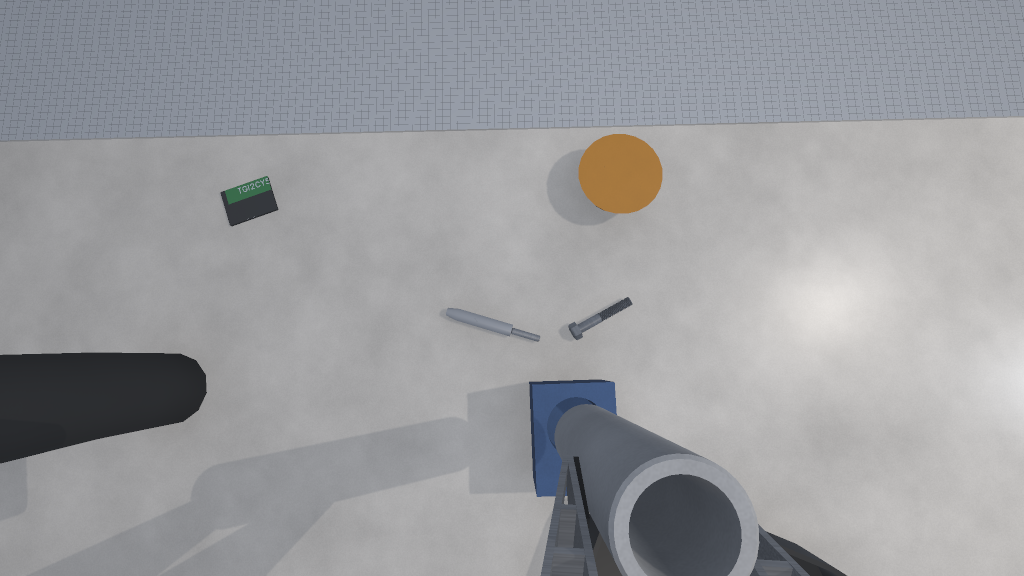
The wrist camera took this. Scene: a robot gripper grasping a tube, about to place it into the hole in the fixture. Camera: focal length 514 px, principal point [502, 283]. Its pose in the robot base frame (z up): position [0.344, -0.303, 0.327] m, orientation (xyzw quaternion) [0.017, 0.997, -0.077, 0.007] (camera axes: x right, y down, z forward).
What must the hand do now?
It's lined up and straight, so slide it straight in.
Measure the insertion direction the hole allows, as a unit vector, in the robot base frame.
[0.00, 0.00, -1.00]
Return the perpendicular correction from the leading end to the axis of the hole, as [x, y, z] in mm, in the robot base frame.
[0.0, 0.0, 0.0]
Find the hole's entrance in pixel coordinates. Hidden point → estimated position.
[576, 427]
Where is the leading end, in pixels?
[587, 438]
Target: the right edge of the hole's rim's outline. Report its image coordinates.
[606, 427]
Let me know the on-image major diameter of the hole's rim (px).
62
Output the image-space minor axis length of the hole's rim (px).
59
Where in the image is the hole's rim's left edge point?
[547, 427]
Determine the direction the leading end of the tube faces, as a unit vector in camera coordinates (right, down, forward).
[0.02, 0.15, 0.99]
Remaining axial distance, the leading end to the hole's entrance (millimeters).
Can't tell exactly from nearly end-on: probably 17 to 46 mm. A look from the side would settle it.
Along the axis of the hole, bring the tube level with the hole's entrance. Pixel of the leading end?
[576, 427]
